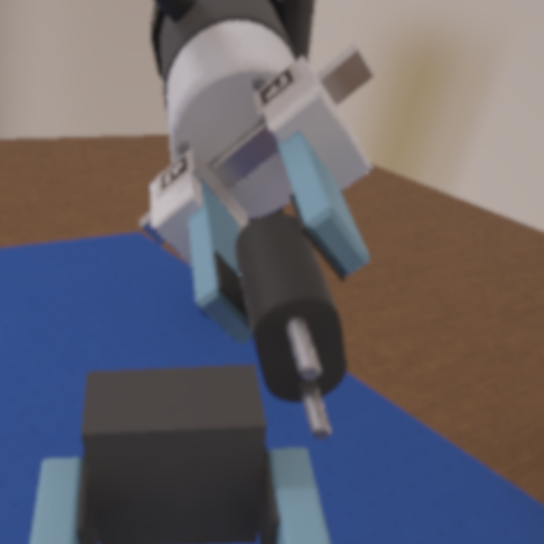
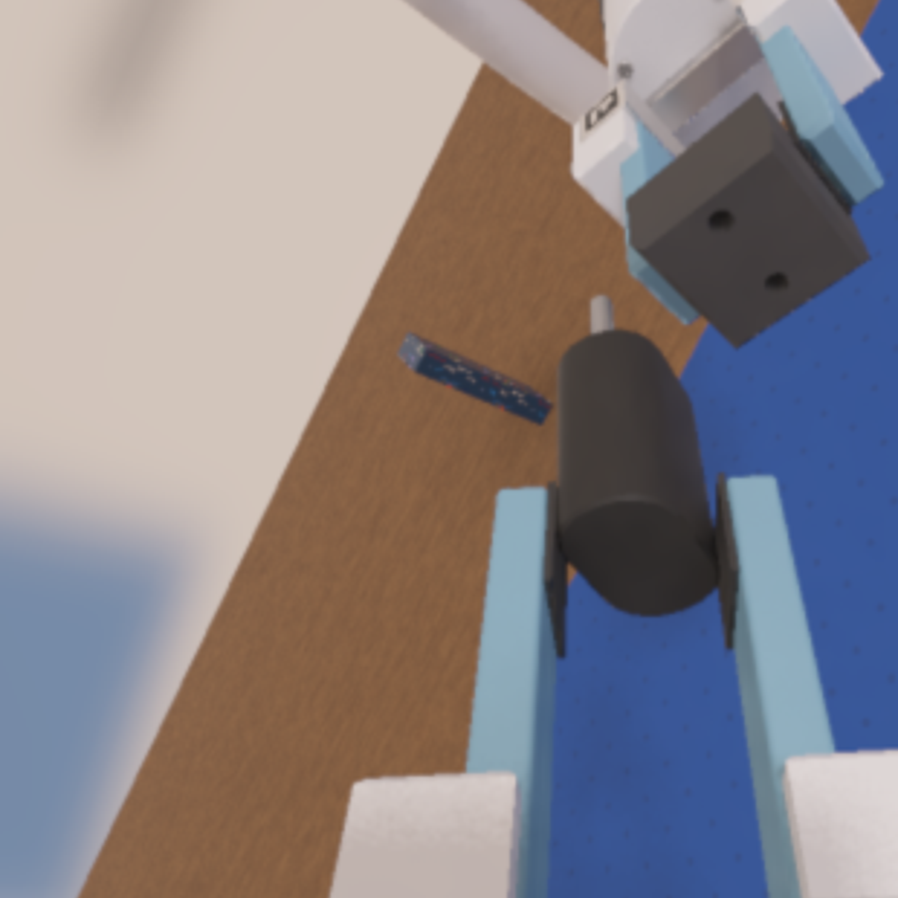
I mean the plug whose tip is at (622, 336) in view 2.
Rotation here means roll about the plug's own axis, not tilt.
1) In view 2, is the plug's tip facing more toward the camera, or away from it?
Away
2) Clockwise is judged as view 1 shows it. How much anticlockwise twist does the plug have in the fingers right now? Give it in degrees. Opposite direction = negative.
-25
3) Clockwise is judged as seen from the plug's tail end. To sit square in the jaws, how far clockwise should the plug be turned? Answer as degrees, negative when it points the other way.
25
